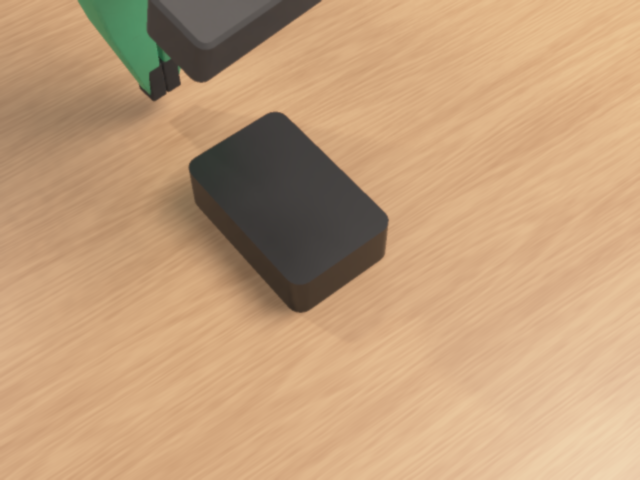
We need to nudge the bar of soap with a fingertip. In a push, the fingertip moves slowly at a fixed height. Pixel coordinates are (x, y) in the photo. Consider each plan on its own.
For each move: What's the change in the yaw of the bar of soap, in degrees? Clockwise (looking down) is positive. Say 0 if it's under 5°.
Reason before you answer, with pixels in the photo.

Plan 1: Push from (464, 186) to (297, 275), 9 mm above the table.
Center of mass: (287, 208)
Looking along the push, its line passes 29 mm left of the center of mass.
Pushing on the left turns it clockwise.
Answer: 50

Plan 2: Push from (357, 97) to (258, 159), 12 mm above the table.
Center of mass: (287, 208)
Looking along the push, its line passes 29 mm right of the center of mass.
Pushing on the right turns it counterclockwise.
Answer: -28

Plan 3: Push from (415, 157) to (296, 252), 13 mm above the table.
Center of mass: (287, 208)
Looking along the push, its line passes 19 mm left of the center of mass.
Pushing on the left turns it clockwise.
Answer: 45

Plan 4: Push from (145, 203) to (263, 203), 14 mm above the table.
Center of mass: (287, 208)
Looking along the push, its line passes 1 mm left of the center of mass.
The fingertip meets that side 39° from head-on, so it slides along it, and the force ends up left of the center of mass.
That turns it clockwise.
Answer: 15
